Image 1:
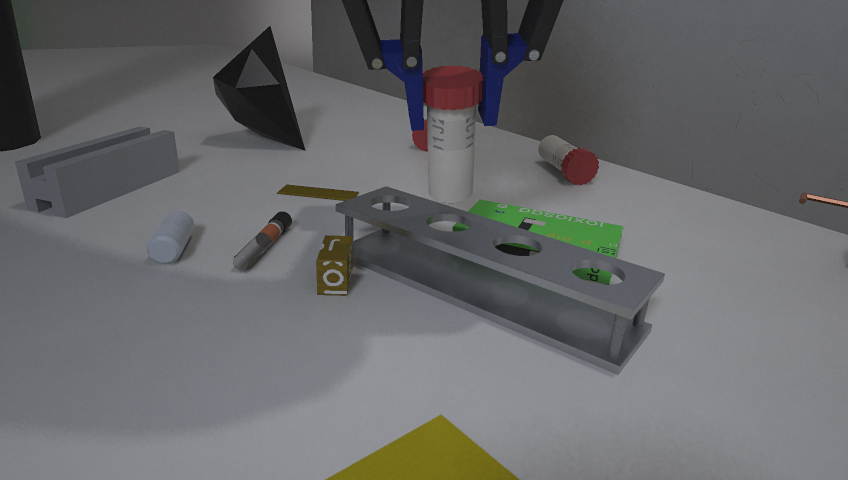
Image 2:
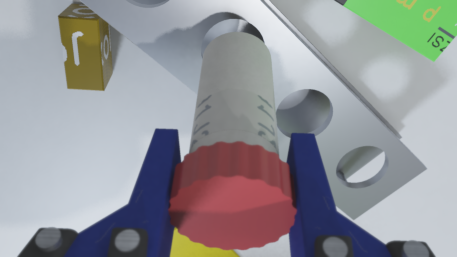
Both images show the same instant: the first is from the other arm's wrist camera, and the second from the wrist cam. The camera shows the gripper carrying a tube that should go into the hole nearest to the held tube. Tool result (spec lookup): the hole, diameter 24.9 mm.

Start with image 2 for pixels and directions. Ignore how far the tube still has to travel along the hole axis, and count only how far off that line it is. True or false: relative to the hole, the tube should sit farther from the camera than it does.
True
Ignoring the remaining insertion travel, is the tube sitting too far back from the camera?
No.
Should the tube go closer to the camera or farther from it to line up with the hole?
Farther
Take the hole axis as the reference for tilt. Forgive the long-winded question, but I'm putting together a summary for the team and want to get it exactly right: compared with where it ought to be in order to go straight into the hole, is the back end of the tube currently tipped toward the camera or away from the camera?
Away
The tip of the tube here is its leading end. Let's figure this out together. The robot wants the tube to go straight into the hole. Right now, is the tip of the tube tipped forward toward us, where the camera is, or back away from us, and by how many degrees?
Forward toward us, 11 degrees.
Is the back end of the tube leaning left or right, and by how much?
Left, 7°
